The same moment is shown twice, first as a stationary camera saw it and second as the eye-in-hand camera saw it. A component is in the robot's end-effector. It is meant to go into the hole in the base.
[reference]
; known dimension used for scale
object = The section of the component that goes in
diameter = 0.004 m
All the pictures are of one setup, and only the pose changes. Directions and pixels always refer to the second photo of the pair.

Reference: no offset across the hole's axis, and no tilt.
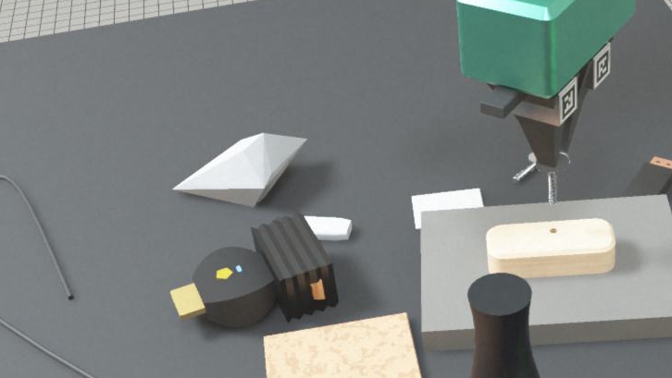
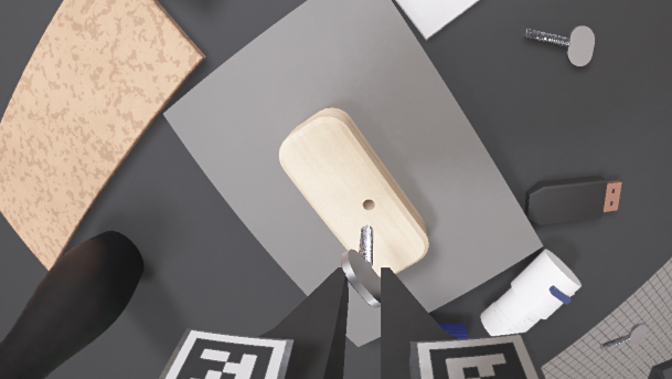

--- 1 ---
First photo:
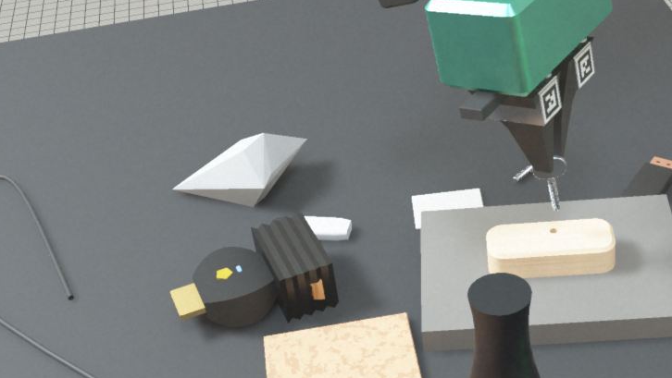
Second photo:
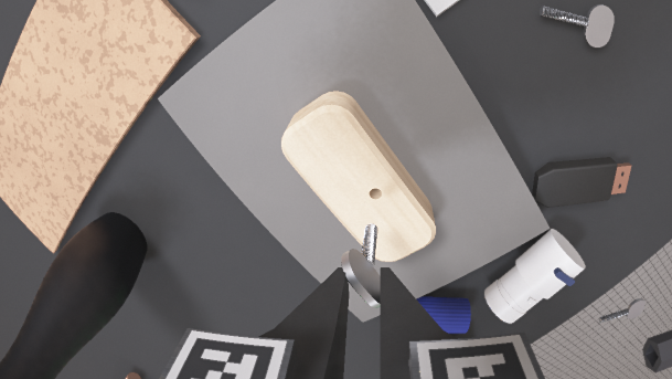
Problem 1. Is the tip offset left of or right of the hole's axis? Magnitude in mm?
left, 1.0 mm
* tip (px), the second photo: (371, 228)
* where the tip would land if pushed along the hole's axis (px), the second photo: (372, 200)
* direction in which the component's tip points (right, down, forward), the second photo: [0.01, -0.24, 0.97]

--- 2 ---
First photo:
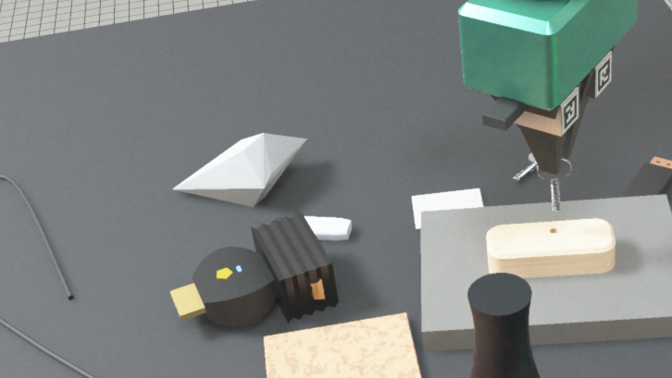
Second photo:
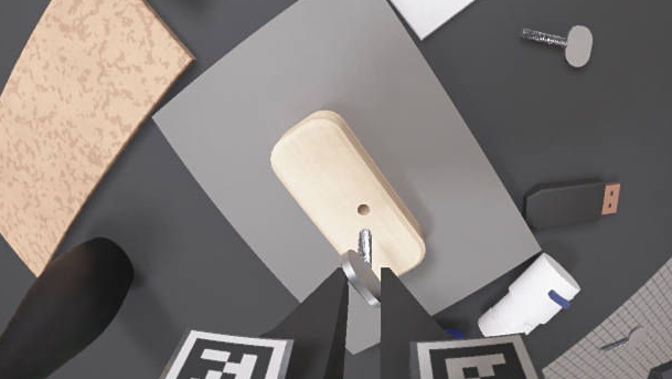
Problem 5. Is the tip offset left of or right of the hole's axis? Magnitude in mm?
right, 0.7 mm
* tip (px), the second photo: (365, 233)
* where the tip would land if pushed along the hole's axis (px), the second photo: (365, 213)
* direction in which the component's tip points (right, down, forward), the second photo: [-0.06, -0.18, 0.98]

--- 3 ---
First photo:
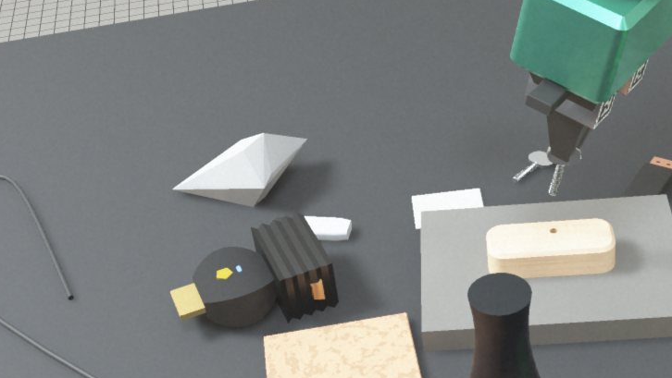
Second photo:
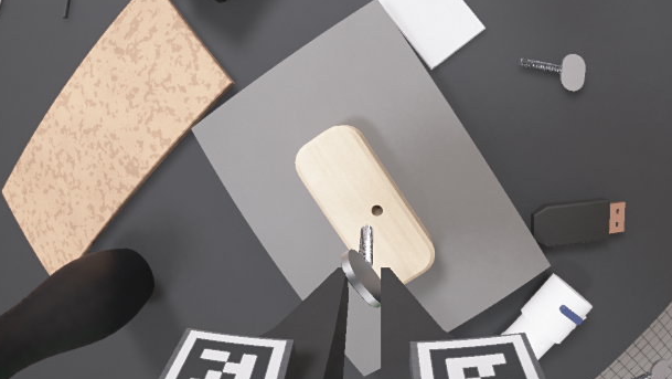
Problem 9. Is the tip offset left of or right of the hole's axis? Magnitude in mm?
left, 1.5 mm
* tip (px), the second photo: (367, 230)
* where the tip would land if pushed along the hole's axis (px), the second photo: (372, 212)
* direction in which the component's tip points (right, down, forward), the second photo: [-0.04, -0.22, 0.97]

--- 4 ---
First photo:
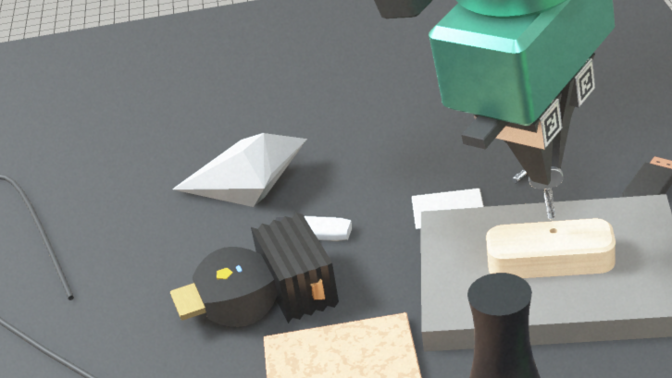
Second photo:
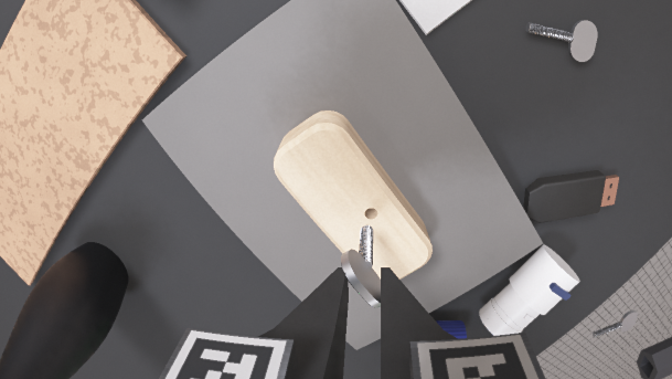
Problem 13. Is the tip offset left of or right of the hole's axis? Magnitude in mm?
left, 1.8 mm
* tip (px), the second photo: (367, 230)
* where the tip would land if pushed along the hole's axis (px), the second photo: (365, 213)
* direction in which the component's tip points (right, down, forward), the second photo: [-0.04, -0.22, 0.97]

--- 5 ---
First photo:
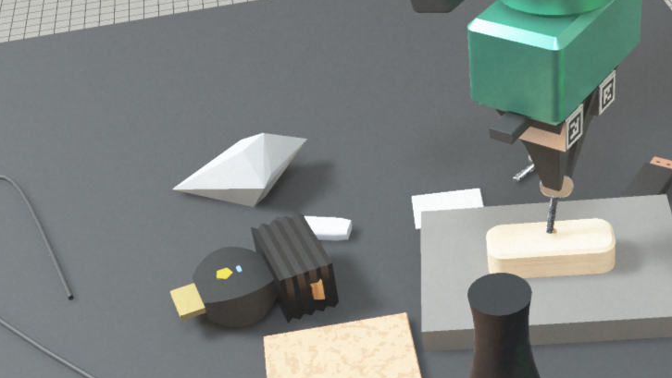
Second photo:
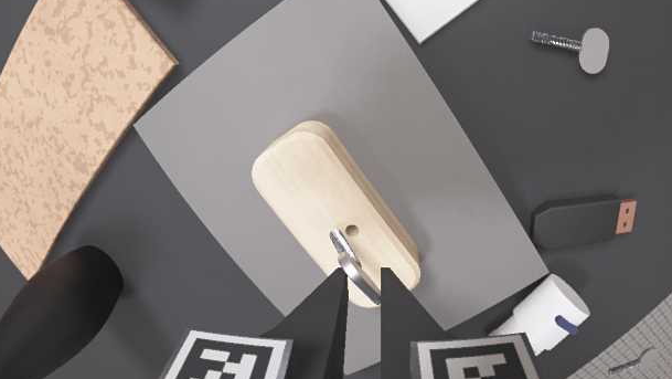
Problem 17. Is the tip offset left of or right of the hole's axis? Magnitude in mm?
left, 4.7 mm
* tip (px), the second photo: (335, 234)
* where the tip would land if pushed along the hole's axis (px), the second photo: (336, 230)
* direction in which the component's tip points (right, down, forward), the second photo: [-0.38, -0.18, 0.91]
